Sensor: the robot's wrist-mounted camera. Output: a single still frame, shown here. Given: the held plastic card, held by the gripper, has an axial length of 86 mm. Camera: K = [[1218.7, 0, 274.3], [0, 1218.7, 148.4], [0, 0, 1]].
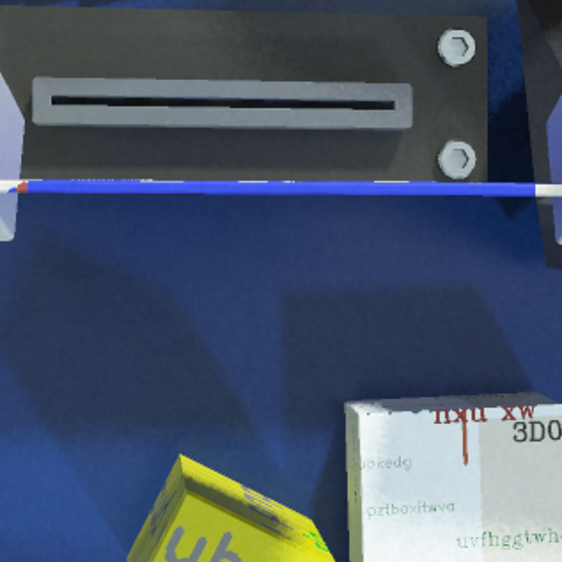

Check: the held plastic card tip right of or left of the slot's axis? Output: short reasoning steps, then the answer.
Tip at (284, 184), slot at (225, 102)
Gap along the axis ≈ 13.4 mm
Pushed straight in, it lands at (274, 186)
Its miss has a component of 49.3 px right
Scale that way ≈ 6.27 px/mm
Offset = 49.3 / 6.27 = 7.9 mm
Answer: right
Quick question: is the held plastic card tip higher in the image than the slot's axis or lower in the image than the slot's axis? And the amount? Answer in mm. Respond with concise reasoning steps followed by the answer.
Tip at (284, 184), slot at (225, 102)
Gap along the axis ≈ 13.4 mm
Pushed straight in, it lands at (274, 186)
Its miss has a component of 83.0 px down in the image
Scale that way ≈ 6.29 px/mm
Offset = 83.0 / 6.29 = 13.2 mm
Answer: 13.2 mm lower
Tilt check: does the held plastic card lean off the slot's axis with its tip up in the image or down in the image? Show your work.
Tip at (284, 184)
50 mm back along its center line: (284, 185)
If it were straight, that would be at (340, 172)
The difference has a component of 13.2 px down in the image
At about 9.34 px/mm, that's 13.2 / 9.34 = 1.4 mm
Its top leans asin(1.4 / 50) = 2° that way, so its tip points up in the image
Answer: up
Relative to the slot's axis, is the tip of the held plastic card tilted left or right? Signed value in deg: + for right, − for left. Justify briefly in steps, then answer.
Tip at (284, 184)
50 mm back along its center line: (284, 185)
If it were straight, that would be at (340, 172)
The difference has a component of 55.0 px left
At about 9.25 px/mm, that's 55.0 / 9.25 = 5.9 mm
Its top leans asin(5.9 / 50) = 7° that way, so its tip points right
Answer: 7
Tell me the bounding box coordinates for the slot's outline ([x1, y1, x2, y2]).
[56, 95, 388, 109]
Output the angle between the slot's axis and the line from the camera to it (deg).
7
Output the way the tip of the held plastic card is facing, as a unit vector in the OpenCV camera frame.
[0.01, 0.03, 1.00]
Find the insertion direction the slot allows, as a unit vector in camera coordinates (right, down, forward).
[-0.11, 0.05, 0.99]
